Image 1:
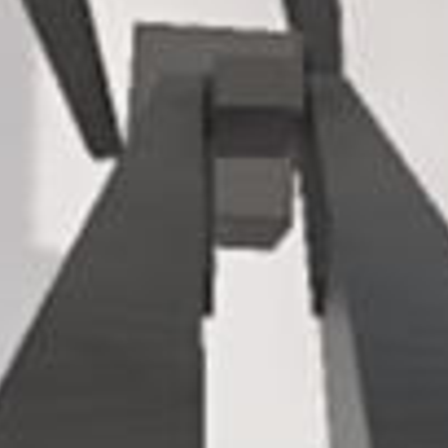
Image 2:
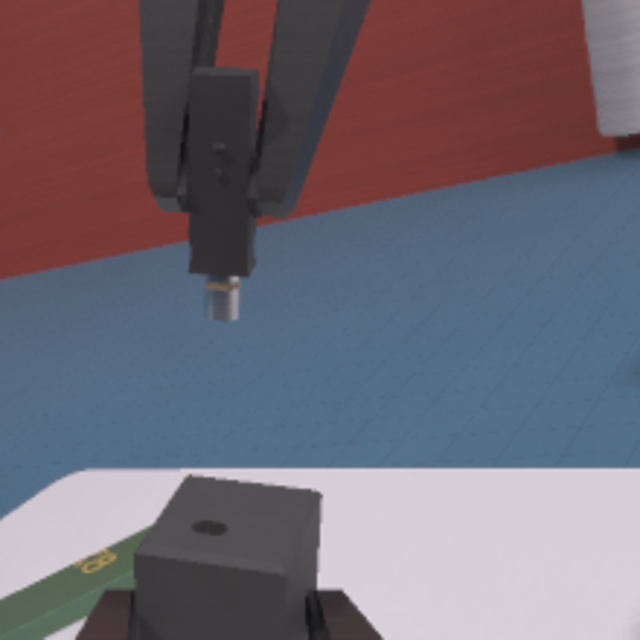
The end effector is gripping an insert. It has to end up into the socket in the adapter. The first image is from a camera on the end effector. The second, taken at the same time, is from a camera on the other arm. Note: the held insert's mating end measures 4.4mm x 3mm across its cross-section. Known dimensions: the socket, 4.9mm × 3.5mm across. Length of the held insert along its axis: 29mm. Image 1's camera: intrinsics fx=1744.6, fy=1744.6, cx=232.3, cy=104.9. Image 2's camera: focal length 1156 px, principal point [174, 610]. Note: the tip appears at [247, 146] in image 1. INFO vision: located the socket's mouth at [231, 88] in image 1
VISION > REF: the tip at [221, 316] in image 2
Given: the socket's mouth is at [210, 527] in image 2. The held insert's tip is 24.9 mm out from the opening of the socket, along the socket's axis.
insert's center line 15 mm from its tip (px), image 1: [253, 115]

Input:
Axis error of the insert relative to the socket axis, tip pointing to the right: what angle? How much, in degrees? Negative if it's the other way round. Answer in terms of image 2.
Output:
0
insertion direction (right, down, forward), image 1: [-0.04, 0.16, 0.99]
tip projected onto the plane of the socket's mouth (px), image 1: [237, 176]
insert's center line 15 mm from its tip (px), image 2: [222, 195]
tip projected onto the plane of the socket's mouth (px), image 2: [220, 493]

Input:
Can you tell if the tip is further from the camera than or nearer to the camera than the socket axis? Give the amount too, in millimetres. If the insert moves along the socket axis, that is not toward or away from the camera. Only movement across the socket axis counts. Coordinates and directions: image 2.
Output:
10.0 mm further

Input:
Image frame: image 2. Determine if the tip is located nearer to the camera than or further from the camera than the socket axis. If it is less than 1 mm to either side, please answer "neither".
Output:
further
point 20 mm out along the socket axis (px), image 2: [210, 382]

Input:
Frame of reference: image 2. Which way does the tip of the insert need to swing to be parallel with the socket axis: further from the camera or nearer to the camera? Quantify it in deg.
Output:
3° nearer

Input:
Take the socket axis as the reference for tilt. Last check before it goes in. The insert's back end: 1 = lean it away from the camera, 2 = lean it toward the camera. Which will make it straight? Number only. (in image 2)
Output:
1
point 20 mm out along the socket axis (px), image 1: [239, 56]
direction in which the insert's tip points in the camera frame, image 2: [0.02, 0.81, 0.59]

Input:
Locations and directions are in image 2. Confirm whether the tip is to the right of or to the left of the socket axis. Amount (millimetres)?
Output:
1.4 mm right

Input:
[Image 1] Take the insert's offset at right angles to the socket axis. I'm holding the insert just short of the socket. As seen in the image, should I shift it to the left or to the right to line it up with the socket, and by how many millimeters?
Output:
To the left, 0.7 mm

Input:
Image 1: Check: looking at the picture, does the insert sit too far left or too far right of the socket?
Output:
Too far right
